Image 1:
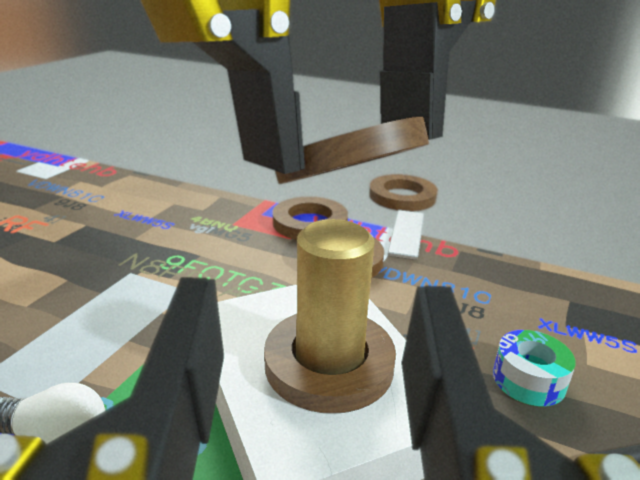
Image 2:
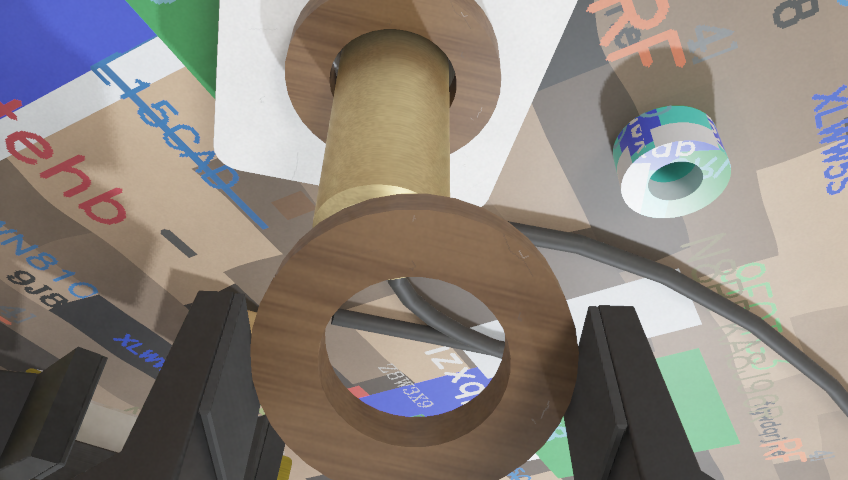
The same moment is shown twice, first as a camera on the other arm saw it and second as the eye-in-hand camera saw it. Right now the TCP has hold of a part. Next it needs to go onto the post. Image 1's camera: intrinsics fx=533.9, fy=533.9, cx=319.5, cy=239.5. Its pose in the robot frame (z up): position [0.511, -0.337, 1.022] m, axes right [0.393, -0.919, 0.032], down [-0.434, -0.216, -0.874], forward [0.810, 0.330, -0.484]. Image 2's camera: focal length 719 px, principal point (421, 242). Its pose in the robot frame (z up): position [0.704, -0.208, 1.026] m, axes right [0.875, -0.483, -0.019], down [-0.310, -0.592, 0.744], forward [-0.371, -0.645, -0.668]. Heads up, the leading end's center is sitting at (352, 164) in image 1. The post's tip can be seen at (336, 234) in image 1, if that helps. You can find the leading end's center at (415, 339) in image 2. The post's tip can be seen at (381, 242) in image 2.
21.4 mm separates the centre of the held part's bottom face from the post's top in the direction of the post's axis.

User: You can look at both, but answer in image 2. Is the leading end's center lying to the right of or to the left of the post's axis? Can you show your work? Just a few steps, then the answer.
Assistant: Leading end at (415, 339), post at (381, 242)
Gap along the axis ≈ 21.4 mm
Pushed straight on, it lands at (418, 237)
Its miss has a component of 36.9 px to the right
Scale that way ≈ 5.7 px/mm
Offset = 36.9 / 5.7 = 6.5 mm
So: right
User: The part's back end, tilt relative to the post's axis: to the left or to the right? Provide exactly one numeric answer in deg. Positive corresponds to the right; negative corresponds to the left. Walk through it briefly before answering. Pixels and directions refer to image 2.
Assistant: Leading end at (415, 339)
10 mm back along its center line: (413, 372)
If it were straight, that would be at (413, 397)
The difference has a component of 1.4 px to the left
At about 6.96 px/mm, that's 1.4 / 6.96 = 0.2 mm
Its back end leans asin(0.2 / 10) = 1° that way, so its leading end points to the right
So: -1
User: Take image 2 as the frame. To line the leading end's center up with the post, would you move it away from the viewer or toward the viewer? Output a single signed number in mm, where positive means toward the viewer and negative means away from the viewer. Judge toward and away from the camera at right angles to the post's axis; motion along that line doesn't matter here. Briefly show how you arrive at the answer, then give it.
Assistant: Image 2: leading end at (415, 339), post at (381, 242)
Image 1: leading end at (352, 164), post at (336, 234)
Let g be the gap along the axis, d the offset away from image 2's camera, and s the offset to the right in image 2
s ≈ 6.5 mm
In image 2 it looks 14.6 mm out along the axis: 0.75 g + 0.67 d - 0.02 s = 14.6
In image 1 it looks 21.4 mm out along the axis: 0.88 g - 0.38 d + 0.29 s = 21.4
Solving: g = 21.3 mm, d = -1.9 mm
So: -1.9
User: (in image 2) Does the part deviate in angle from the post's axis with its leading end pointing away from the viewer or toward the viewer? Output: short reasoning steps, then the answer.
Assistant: If it were straight, the part would be seen about 56° from end-on
It's seen about 28° from end-on
Its back end leans 56 - 28 = 28° toward the viewer, so its leading end points away from the viewer
So: away
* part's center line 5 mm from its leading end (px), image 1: (348, 149)
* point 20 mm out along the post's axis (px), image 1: (339, 175)
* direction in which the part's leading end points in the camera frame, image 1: [0.26, 0.96, 0.10]
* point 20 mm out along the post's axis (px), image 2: (373, 337)
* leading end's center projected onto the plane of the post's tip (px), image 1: (348, 226)
